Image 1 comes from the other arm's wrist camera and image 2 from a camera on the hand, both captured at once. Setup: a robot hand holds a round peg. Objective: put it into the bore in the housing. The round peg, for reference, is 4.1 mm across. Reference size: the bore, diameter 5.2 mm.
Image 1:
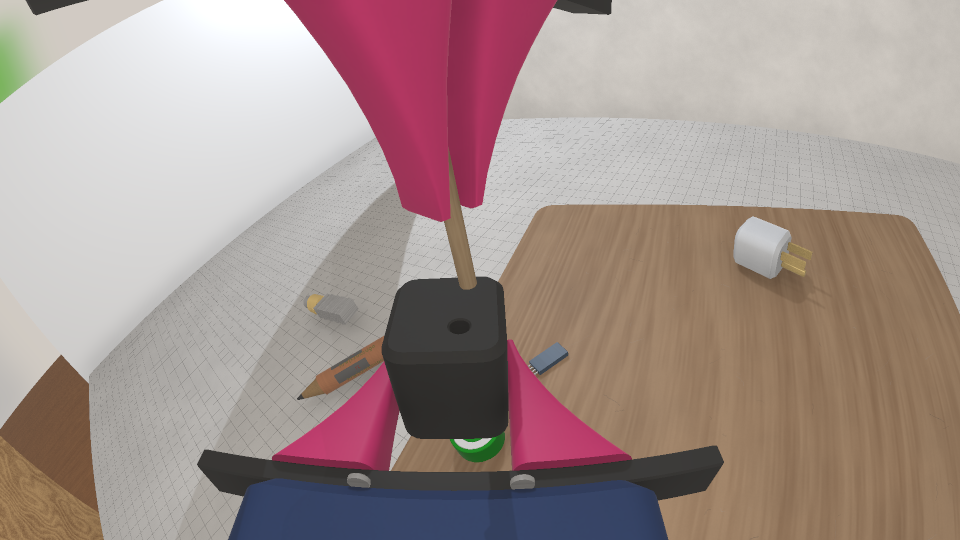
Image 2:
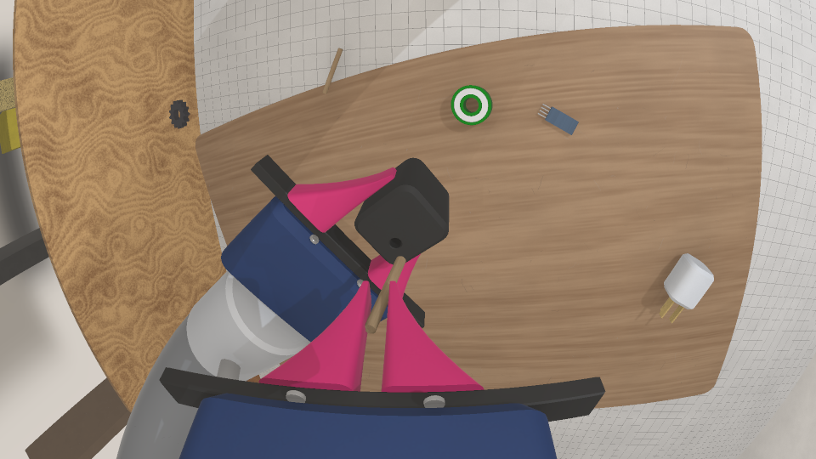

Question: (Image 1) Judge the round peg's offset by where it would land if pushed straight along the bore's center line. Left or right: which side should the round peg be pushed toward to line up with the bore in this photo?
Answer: left

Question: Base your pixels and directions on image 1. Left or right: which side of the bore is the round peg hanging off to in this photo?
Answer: right

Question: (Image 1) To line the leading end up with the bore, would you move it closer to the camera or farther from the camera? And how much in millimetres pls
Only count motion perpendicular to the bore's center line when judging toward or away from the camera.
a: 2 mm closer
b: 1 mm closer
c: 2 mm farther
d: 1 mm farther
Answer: a

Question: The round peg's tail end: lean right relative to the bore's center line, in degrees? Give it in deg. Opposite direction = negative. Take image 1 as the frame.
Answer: -6

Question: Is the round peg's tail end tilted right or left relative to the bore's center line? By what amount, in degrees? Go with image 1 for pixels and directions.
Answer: Left, 6 deg

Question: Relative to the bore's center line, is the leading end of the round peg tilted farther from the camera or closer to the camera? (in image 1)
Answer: Farther

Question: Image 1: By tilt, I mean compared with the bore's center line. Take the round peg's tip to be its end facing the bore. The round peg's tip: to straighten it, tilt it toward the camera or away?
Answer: Toward, by 5°.
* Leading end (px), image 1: (468, 283)
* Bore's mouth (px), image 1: (459, 325)
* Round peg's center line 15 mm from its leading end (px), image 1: (456, 230)
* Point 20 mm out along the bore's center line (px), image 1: (451, 256)
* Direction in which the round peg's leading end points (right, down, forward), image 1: [0.15, 0.77, 0.62]
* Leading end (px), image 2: (401, 260)
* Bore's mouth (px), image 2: (395, 243)
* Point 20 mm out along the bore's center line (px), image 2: (388, 272)
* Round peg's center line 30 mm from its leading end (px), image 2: (378, 309)
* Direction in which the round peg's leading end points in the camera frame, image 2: [0.24, -0.49, 0.84]
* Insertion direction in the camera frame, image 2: [0.11, -0.52, 0.85]
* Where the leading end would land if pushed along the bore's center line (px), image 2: (404, 245)
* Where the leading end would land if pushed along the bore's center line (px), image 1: (471, 318)

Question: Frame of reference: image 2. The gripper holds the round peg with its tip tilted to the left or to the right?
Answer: The tip is tilted to the right.

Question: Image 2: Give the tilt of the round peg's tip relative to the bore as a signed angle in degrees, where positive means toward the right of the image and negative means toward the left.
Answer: +8°
